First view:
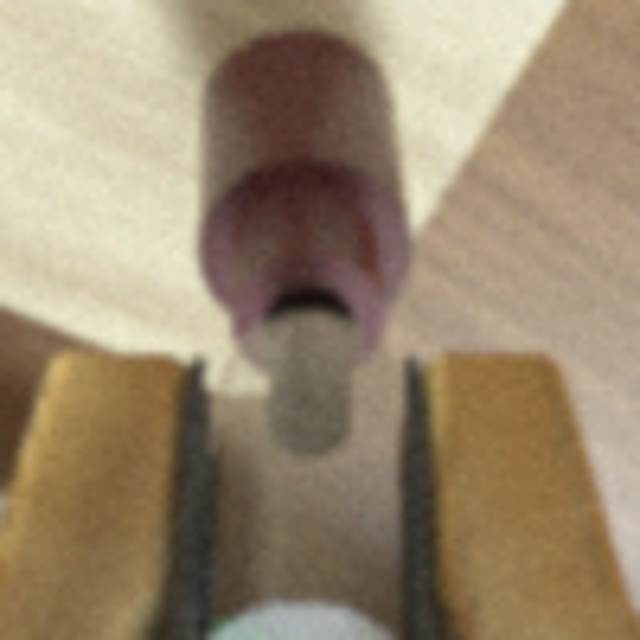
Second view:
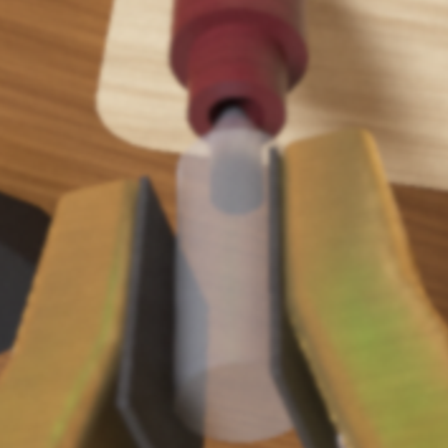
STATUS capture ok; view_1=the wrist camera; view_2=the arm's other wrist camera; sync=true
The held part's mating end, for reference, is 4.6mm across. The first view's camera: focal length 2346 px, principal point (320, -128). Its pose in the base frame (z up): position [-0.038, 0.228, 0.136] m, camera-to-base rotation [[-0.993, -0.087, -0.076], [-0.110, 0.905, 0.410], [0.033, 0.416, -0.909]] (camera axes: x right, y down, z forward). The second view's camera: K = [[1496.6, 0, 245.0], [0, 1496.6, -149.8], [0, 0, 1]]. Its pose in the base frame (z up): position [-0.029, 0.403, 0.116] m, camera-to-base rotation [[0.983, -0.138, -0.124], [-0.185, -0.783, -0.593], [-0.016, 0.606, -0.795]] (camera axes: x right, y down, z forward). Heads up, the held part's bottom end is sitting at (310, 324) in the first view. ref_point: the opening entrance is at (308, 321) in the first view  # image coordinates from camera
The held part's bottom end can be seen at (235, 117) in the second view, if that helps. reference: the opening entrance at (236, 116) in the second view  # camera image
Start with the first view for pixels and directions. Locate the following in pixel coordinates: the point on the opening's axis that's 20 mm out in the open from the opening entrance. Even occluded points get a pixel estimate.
(319, 561)

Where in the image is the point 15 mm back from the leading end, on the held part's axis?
(307, 497)

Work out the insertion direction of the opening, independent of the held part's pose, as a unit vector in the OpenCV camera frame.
[-0.03, -0.42, 0.91]

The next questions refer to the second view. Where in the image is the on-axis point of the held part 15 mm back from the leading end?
(238, 255)

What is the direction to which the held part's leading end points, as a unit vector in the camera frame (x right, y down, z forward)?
[-0.02, -0.60, 0.80]

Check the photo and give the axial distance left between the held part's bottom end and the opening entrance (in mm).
0.2

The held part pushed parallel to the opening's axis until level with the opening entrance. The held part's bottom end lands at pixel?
(235, 115)

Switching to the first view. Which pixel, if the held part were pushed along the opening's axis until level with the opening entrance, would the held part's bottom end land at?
(310, 322)

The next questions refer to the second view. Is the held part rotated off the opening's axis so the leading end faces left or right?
Left
